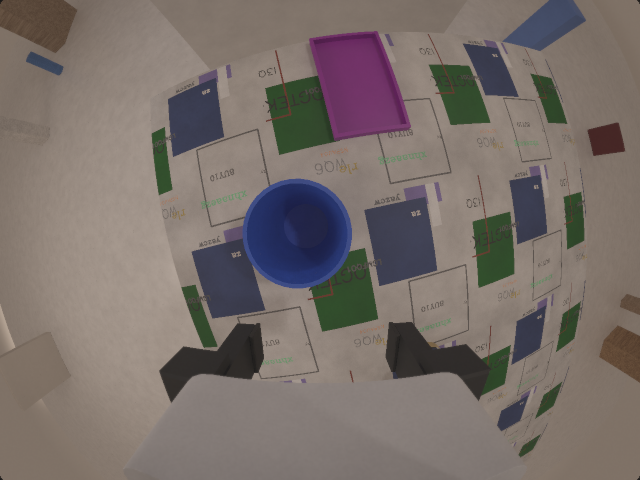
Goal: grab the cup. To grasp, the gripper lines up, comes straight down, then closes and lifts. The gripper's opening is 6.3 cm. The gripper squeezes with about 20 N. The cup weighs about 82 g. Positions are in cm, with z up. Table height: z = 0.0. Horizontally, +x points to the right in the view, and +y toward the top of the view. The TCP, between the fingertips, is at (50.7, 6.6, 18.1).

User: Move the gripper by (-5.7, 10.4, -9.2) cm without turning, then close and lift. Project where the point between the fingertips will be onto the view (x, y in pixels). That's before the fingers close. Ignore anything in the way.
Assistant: (256, 164)

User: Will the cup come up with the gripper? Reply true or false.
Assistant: false
